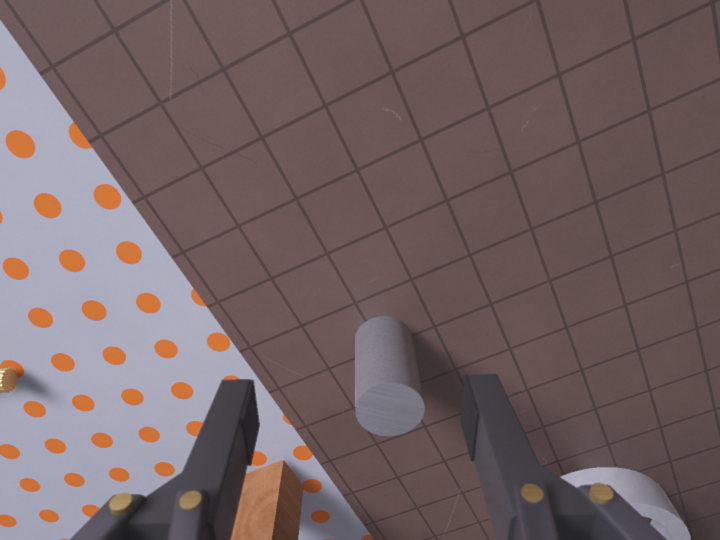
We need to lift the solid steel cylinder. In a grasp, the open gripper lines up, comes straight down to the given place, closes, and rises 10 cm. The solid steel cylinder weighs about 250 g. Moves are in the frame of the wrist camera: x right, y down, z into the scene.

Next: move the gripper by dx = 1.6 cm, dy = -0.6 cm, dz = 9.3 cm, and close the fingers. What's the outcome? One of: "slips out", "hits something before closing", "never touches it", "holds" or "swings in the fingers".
holds
